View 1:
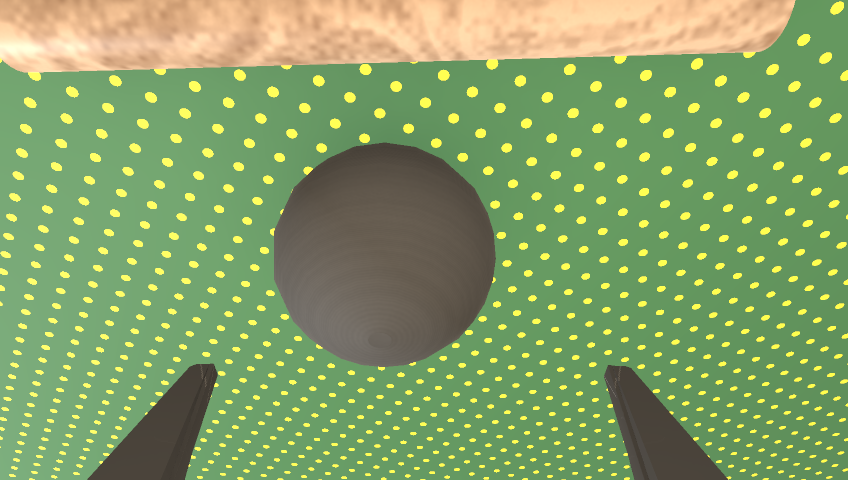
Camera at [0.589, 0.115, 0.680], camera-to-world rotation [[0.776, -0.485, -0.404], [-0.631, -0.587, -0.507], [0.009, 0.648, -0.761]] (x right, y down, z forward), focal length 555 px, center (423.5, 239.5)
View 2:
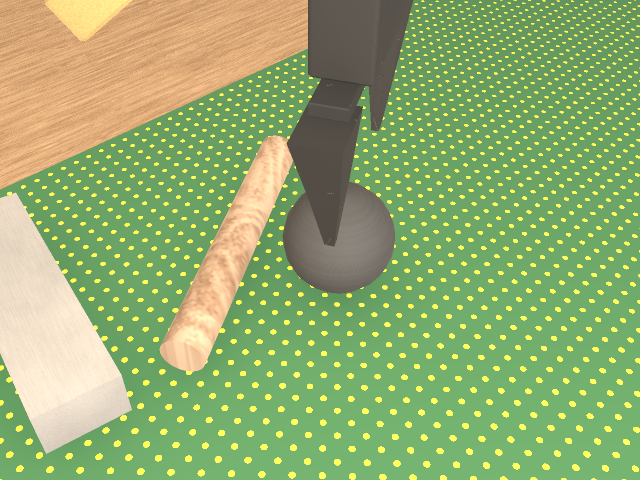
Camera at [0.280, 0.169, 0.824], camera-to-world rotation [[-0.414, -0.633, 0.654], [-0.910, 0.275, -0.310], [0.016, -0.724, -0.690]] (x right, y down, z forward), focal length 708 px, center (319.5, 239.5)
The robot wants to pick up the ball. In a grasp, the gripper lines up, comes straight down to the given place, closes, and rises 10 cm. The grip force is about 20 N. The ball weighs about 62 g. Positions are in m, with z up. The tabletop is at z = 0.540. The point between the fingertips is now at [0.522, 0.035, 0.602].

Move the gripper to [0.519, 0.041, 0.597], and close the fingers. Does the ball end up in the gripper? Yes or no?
No
